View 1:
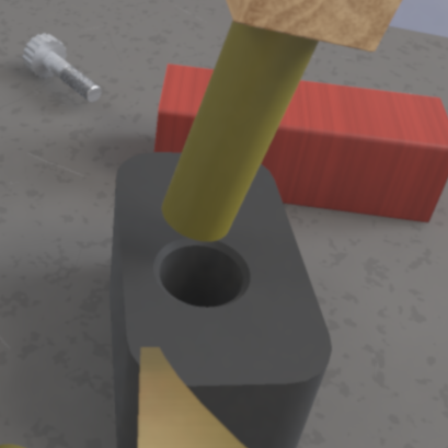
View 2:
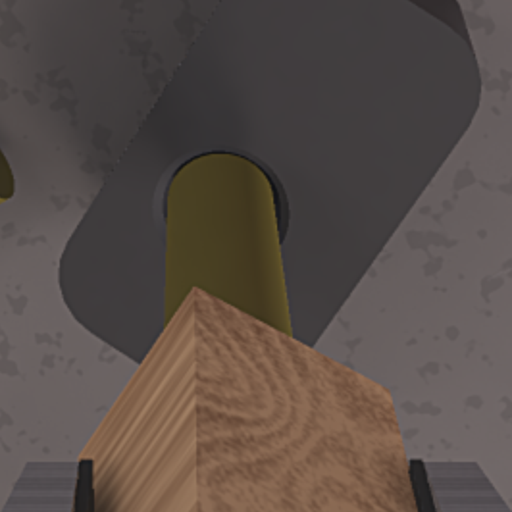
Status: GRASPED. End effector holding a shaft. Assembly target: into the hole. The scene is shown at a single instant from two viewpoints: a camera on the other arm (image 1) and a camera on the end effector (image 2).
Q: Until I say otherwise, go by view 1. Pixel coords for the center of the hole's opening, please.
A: (201,270)
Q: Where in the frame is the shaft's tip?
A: (195,215)
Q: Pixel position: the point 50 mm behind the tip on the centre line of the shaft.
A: (274,32)
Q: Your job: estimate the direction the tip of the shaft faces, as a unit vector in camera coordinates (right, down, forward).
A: [-0.26, 0.75, 0.60]
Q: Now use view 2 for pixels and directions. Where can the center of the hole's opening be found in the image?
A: (220,211)
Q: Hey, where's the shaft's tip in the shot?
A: (220,201)
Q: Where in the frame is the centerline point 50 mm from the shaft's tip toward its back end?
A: (230,389)
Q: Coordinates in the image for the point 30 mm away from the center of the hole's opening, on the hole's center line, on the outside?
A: (196,282)
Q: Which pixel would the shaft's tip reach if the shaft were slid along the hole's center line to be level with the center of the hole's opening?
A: (228,176)
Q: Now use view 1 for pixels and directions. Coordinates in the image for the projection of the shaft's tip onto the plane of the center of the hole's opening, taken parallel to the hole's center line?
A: (190,252)
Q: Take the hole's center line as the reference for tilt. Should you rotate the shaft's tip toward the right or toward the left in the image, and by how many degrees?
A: Toward the right, 11°
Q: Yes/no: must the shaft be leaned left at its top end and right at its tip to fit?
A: yes
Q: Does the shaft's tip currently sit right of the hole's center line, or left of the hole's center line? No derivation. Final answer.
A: left
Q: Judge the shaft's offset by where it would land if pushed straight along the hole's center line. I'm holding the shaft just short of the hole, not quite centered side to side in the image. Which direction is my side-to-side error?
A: Leftward.
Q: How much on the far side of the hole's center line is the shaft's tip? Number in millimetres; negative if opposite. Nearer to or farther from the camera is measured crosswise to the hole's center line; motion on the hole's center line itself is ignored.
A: +5
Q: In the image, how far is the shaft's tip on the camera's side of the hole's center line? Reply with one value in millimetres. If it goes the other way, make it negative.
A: -5
